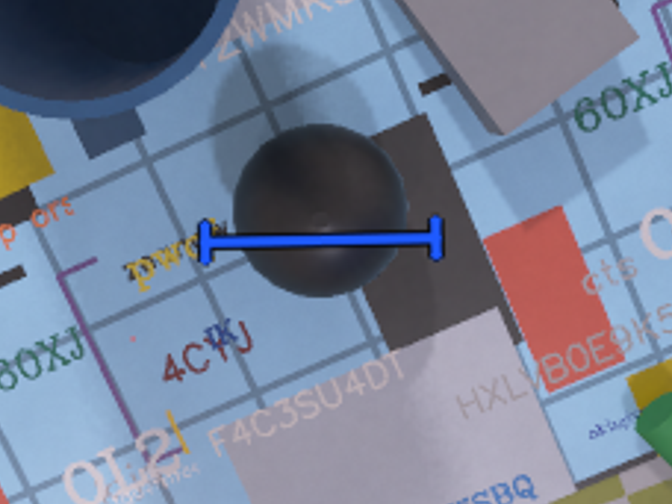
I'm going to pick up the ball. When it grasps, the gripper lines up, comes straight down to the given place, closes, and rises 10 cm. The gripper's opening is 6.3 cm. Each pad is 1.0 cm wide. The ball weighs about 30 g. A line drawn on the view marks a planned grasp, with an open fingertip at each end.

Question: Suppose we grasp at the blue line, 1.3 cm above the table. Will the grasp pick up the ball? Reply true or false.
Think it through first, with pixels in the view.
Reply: Open fingertips: (205, 242) and (436, 238)
Way in: clear.
The fingers overlap it by 3.2 cm from their tips.
Width at the pads: 4.5 cm
Once gripped, the pads press on it about 10° from head-on.
Weight: about 30 g
Center of mass: (319, 211), 0.9 cm horizontally from the middle of where it's gripped
The pads can hold that.
Answer: true
